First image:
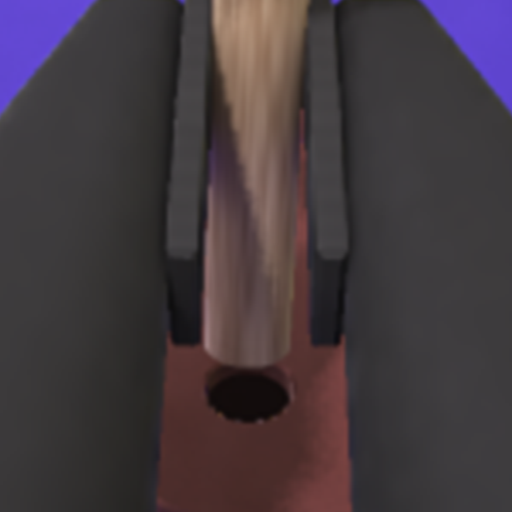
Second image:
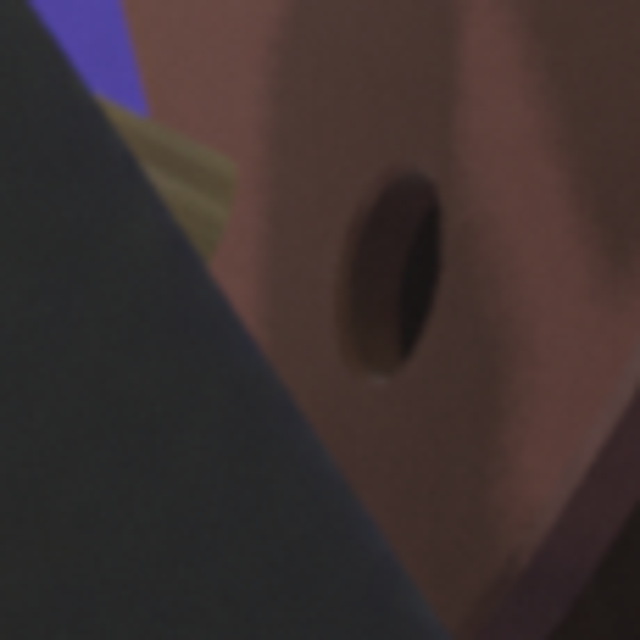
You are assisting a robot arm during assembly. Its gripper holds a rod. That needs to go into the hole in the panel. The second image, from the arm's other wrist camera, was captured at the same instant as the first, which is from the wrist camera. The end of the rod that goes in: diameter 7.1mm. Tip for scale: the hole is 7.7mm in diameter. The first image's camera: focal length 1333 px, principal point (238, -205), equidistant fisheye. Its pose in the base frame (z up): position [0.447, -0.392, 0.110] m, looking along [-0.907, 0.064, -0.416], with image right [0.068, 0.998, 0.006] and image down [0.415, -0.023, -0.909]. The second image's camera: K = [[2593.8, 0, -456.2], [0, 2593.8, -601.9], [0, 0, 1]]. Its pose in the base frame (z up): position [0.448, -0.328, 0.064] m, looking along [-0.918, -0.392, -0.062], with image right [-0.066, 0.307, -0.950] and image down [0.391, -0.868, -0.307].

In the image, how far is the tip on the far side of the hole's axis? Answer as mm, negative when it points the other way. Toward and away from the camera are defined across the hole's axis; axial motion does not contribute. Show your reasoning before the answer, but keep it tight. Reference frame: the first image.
The first image: tip at (247, 343), hole at (248, 387)
The second image: tip at (193, 250), hole at (387, 270)
Let g be the gap along the axis, d the offset away from the first image's camera, and s the offset to the right in the first image
s ≈ -0.2 mm
In the first image it looks 3.7 mm out along the axis: 0.64 g + 0.77 d = 3.7
In the second image it looks 6.6 mm out along the axis: 0.9 g + 0.33 d - 0.28 s = 6.6
Solving: g = 7.9 mm, d = -1.8 mm
Answer: -1.8
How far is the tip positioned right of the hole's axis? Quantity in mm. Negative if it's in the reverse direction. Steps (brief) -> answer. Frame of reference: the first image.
Tip at (247, 343), hole at (248, 387)
Gap along the axis ≈ 7.9 mm
Pushed straight in, it lands at (246, 403)
Its miss has a component of 2.2 px left
Scale that way ≈ 11.53 px/mm
Offset = 2.2 / 11.53 = 0.2 mm
Answer: -0.2
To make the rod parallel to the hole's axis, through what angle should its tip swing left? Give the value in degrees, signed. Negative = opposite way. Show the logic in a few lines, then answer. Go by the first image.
Tip at (247, 343)
20 mm back along its center line: (256, 128)
If it were straight, that would be at (249, 163)
The difference has a component of 5.6 px right
At about 13.34 px/mm, that's 5.6 / 13.34 = 0.4 mm
Its tail end leans asin(0.4 / 20) = 1° that way, so its tip points left
Answer: -1
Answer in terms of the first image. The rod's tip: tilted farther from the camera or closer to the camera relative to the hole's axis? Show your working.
If it were straight, the rod would be seen about 42° from end-on
It's seen about 56° from end-on
Its tail end leans 56 - 42 = 14° farther from the camera, so its tip points closer to the camera
Answer: closer
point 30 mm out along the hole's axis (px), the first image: (253, 126)
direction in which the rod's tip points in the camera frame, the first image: [-0.03, 0.98, 0.18]
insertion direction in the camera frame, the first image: [-0.01, 0.91, 0.42]
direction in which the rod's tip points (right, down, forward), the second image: [0.89, 0.43, -0.15]
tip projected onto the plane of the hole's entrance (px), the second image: (394, 311)
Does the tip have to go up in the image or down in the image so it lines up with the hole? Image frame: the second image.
up
